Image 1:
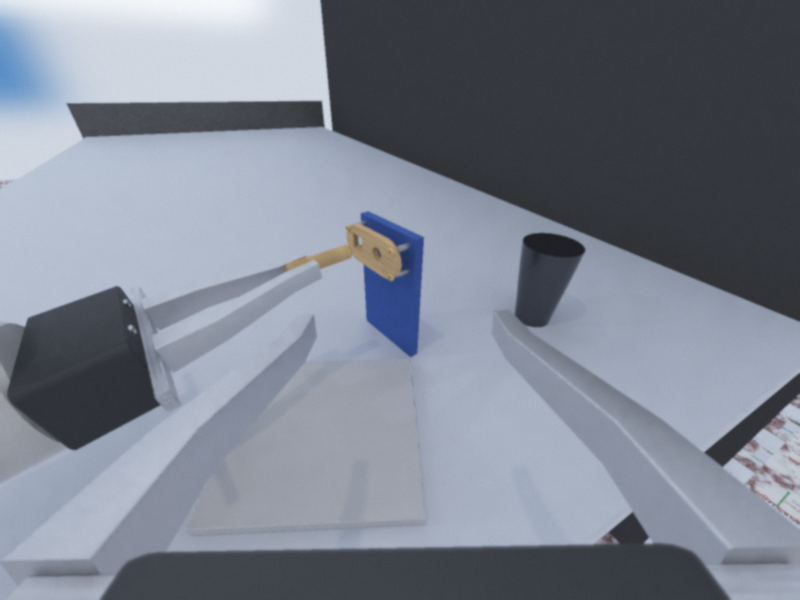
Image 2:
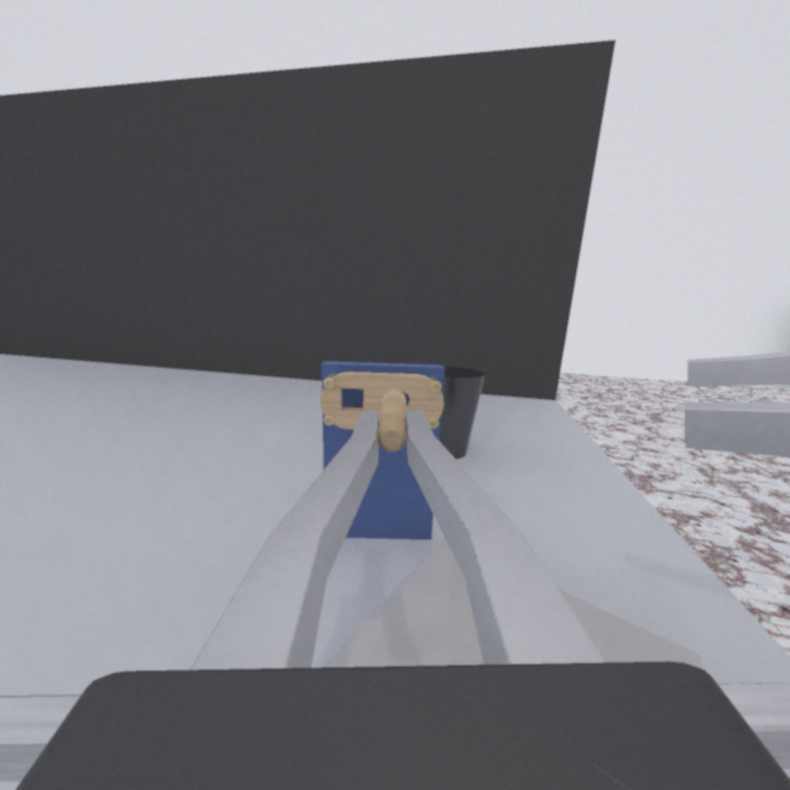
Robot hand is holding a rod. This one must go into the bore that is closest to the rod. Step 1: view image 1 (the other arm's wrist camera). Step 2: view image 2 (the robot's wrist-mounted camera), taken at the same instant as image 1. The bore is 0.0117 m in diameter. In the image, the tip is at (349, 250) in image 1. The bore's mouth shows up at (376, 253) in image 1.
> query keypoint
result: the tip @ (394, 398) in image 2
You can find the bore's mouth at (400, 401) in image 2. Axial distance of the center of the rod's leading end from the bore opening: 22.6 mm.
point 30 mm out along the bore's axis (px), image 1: (345, 264)
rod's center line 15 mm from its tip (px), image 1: (332, 256)
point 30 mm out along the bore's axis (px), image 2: (402, 418)
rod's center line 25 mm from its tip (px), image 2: (393, 416)
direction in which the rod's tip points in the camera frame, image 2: [0.03, -0.31, 0.95]
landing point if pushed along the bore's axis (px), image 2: (393, 387)
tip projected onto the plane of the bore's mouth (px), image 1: (373, 243)

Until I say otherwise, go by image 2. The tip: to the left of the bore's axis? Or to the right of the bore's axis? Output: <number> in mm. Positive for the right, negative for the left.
-3

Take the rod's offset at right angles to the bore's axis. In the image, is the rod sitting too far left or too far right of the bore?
Left
